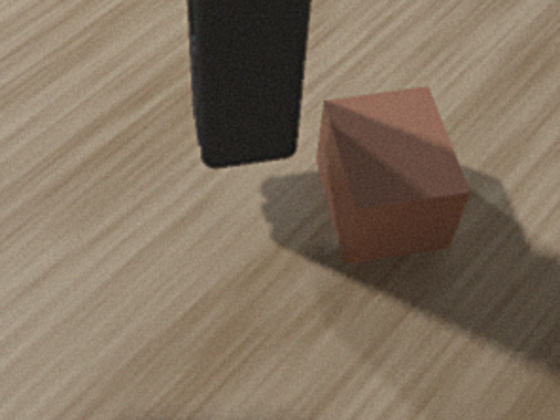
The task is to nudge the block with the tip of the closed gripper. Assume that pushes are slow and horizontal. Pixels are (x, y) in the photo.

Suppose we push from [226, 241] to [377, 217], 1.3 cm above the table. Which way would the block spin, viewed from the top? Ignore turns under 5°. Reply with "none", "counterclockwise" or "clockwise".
counterclockwise
